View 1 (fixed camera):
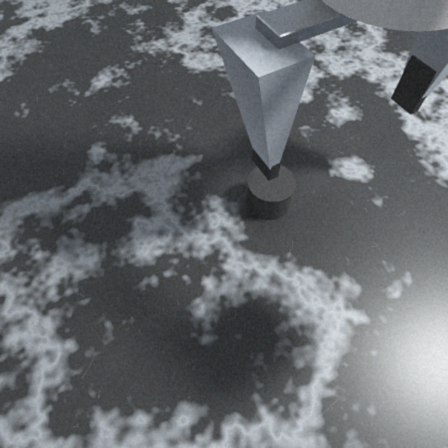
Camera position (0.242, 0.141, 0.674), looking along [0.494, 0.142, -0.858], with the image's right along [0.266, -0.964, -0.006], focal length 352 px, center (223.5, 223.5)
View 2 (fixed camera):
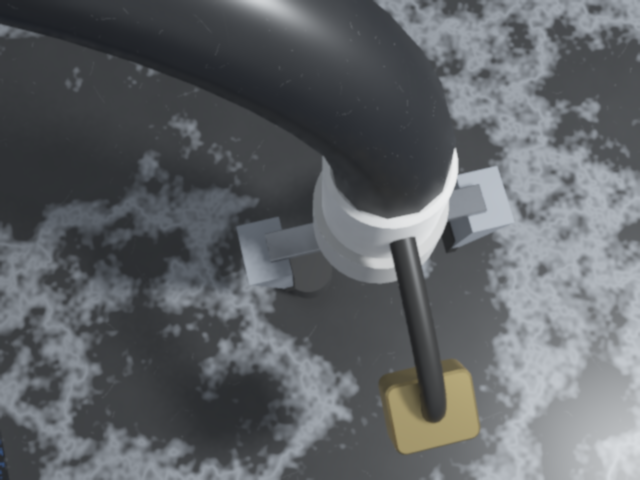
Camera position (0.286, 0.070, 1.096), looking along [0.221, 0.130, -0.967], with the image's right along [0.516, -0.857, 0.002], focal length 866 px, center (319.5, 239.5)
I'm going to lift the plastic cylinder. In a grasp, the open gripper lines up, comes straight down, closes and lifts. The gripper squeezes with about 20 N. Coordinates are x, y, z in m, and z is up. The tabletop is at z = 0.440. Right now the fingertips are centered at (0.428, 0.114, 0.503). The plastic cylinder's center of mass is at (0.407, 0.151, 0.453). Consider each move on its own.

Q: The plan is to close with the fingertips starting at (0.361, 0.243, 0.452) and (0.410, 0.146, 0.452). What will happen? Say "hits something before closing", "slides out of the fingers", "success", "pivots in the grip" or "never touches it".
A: hits something before closing

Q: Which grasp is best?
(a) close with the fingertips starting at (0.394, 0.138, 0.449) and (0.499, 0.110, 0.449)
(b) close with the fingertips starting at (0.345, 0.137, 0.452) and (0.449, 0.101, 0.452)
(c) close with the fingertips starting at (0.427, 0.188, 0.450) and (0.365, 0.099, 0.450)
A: (c)

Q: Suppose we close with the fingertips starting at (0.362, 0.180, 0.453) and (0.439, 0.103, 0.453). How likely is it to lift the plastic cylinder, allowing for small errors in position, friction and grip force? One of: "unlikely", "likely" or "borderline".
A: likely
